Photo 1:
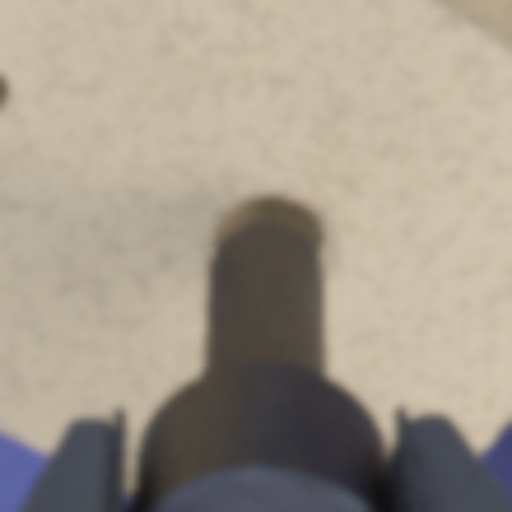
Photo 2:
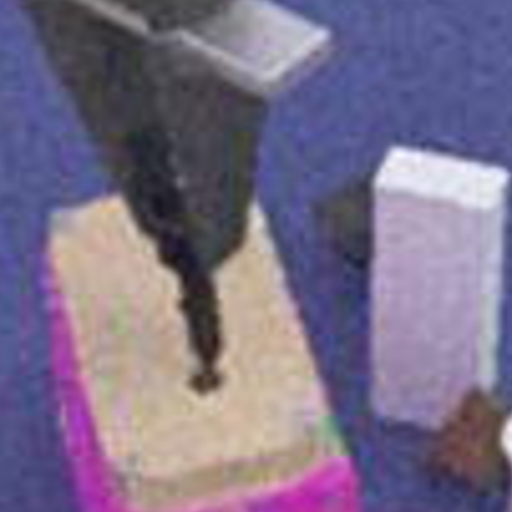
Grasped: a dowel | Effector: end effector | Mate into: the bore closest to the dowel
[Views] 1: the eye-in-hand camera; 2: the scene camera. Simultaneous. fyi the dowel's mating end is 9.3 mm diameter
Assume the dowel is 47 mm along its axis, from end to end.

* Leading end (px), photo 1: [266, 243]
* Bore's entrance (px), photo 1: [269, 249]
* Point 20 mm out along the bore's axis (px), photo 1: [280, 390]
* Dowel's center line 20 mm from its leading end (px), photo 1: [264, 367]
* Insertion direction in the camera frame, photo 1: [-0.01, -0.51, 0.86]
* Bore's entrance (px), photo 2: [205, 378]
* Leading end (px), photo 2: [210, 361]
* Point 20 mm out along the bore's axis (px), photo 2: [193, 320]
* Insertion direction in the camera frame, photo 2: [0.13, 0.65, 0.75]
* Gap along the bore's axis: 3.3 mm
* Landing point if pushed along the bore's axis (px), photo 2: [212, 371]
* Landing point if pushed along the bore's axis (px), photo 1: [264, 222]
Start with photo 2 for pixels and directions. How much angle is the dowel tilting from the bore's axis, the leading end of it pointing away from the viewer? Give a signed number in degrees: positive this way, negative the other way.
-5
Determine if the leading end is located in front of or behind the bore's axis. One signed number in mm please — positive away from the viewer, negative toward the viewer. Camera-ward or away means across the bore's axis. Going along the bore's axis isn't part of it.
1.9
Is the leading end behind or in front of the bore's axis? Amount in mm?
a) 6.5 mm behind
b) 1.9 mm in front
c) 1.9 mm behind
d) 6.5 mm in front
c
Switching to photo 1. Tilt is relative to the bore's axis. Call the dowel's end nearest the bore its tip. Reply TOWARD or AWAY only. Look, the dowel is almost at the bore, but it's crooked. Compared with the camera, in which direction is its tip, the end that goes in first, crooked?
AWAY
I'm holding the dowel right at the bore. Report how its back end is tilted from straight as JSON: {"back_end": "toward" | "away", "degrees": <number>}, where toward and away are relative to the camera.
{"back_end": "toward", "degrees": 5}
